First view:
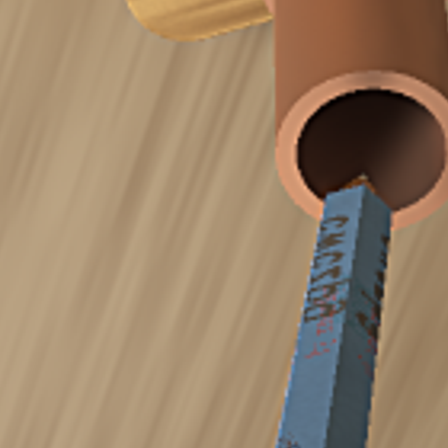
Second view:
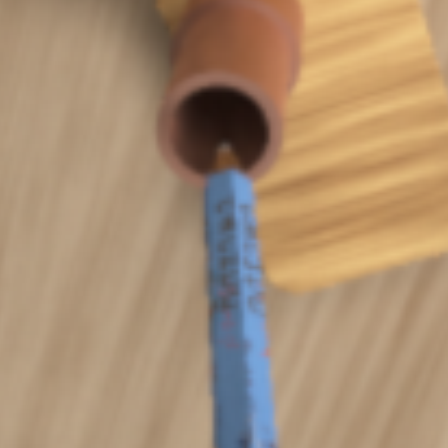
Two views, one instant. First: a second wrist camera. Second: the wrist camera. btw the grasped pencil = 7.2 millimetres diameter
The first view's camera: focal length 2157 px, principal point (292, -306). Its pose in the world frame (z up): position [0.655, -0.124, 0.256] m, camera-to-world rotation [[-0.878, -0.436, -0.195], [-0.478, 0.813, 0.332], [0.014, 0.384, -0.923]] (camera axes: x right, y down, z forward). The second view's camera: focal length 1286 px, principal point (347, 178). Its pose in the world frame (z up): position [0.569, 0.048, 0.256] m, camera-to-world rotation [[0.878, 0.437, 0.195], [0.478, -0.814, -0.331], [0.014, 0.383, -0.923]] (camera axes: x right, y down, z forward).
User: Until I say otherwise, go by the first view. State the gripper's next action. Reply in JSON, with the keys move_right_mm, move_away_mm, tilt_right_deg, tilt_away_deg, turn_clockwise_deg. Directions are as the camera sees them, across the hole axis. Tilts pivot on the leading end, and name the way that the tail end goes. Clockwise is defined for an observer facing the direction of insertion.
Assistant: {"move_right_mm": 1.1, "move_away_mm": 0.3, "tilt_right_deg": 5, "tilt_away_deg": 15, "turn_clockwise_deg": 0}
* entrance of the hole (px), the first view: (371, 153)
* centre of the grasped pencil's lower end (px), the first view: (362, 178)
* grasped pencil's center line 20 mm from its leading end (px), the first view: (349, 260)
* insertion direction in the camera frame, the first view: [-0.01, -0.38, 0.92]
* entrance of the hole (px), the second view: (219, 132)
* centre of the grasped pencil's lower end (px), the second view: (224, 144)
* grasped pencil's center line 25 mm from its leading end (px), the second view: (232, 255)
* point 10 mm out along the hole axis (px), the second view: (213, 157)
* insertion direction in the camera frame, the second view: [-0.01, -0.38, 0.92]
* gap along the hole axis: 4.5 mm
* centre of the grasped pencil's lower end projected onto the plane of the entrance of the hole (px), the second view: (226, 133)
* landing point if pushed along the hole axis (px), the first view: (360, 151)
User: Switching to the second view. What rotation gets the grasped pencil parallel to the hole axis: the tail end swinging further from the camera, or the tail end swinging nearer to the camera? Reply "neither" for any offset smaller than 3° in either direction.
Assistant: nearer
